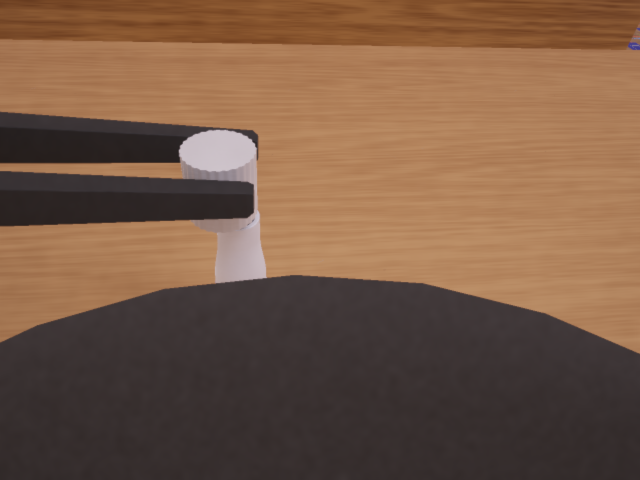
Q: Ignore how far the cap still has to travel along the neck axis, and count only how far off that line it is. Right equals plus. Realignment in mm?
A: 5 mm
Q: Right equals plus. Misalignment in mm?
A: -5 mm
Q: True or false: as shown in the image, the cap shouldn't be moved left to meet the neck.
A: True
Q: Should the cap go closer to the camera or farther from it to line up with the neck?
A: Farther
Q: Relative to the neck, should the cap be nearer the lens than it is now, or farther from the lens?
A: Farther
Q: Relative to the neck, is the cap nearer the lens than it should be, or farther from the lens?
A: Nearer
